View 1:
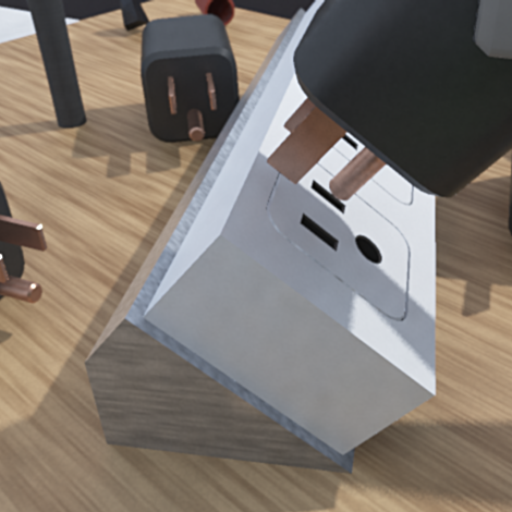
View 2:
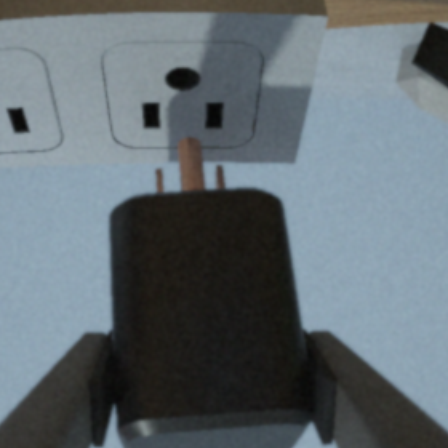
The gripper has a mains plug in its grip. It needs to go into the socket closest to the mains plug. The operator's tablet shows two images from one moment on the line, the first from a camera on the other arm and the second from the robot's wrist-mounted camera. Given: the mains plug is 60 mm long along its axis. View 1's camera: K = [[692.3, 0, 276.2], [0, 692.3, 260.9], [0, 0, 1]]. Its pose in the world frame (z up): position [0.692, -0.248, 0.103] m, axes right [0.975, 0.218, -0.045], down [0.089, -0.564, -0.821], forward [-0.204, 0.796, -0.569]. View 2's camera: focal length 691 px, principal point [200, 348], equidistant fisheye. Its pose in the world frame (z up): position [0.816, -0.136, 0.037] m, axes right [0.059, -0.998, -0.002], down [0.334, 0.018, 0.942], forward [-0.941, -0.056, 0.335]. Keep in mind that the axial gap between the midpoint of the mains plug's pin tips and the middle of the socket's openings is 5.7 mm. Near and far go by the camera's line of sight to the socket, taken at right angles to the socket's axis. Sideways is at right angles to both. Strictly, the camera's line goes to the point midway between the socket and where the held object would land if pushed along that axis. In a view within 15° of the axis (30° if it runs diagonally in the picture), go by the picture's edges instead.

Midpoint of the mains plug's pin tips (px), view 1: [311, 171]
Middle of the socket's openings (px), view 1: [345, 230]
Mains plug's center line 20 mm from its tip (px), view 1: [389, 92]
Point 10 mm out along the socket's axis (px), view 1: [382, 196]
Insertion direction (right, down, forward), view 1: [-0.60, 0.58, 0.55]
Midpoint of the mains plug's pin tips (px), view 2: [189, 159]
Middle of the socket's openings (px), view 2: [182, 99]
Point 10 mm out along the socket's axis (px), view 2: [182, 138]
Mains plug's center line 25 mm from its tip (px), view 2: [198, 266]
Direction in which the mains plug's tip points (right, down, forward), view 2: [-0.08, -0.93, 0.35]
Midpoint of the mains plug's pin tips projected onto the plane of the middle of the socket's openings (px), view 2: [188, 138]
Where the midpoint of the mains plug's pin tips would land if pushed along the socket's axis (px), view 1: [291, 192]
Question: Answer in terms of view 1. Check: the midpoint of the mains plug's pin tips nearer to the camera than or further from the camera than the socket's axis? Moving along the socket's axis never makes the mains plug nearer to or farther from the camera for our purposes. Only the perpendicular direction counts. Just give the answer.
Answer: Nearer
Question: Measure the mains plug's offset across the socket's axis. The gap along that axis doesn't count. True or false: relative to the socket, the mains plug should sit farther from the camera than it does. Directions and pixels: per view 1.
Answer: True
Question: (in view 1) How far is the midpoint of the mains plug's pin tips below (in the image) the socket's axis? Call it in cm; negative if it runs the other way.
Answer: -1.18
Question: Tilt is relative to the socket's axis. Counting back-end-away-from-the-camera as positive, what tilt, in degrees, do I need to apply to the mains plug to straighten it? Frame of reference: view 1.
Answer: 4 degrees
